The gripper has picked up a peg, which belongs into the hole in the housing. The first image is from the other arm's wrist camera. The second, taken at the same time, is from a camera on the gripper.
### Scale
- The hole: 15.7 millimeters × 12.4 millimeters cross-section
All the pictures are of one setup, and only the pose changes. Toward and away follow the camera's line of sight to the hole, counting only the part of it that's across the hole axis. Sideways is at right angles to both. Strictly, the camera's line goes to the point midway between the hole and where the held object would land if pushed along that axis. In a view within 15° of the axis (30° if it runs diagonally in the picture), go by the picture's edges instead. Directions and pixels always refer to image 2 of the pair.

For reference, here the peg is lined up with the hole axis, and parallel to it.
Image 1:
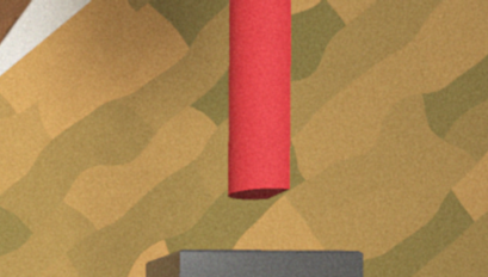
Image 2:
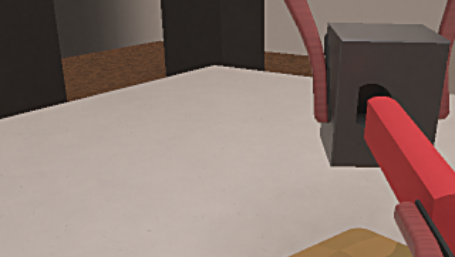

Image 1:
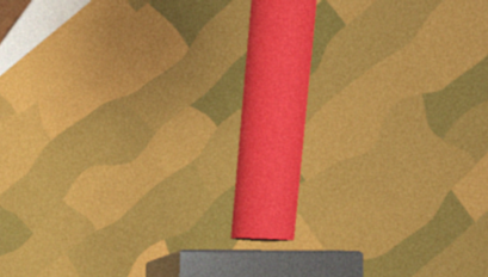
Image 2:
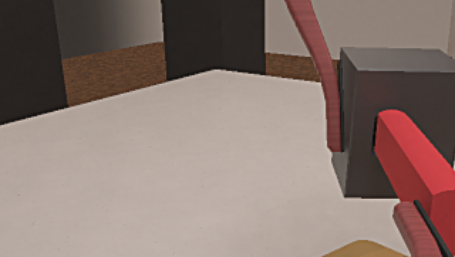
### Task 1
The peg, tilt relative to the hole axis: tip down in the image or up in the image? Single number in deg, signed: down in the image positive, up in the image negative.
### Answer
4
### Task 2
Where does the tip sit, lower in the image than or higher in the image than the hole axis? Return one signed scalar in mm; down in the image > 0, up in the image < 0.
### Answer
-2.6

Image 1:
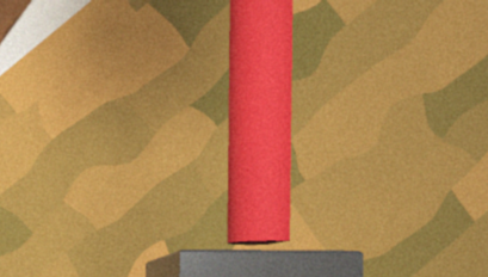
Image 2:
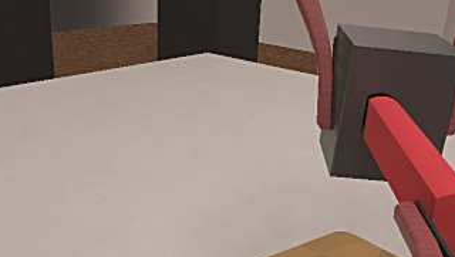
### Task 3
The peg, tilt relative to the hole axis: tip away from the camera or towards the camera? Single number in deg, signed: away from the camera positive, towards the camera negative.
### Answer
1
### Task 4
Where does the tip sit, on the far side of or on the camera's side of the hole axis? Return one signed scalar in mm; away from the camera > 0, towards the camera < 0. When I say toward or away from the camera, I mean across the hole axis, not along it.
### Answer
0.0
